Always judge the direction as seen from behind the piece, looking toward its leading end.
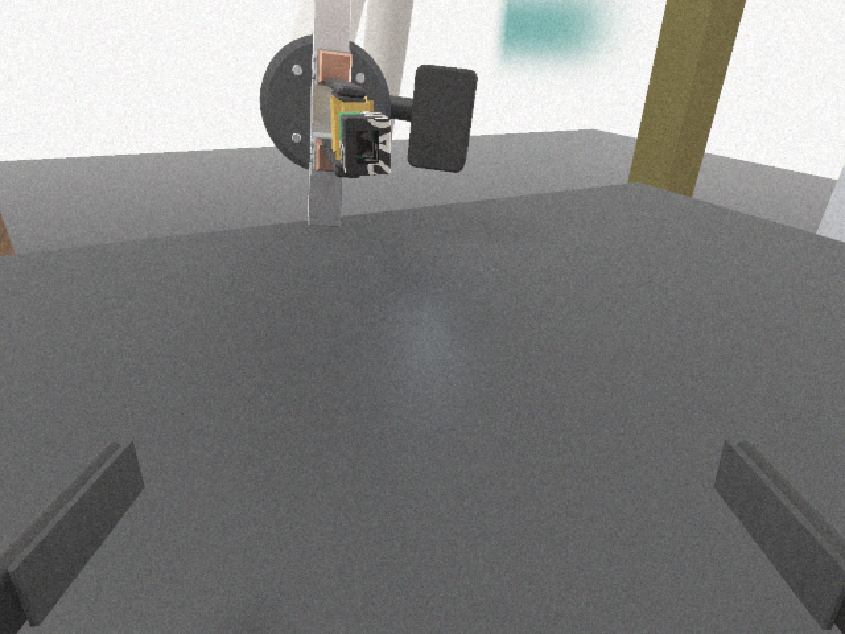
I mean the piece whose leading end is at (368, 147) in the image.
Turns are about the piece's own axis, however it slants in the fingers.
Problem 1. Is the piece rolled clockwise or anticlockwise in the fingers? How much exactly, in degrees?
clockwise, 5°
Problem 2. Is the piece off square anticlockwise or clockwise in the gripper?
clockwise
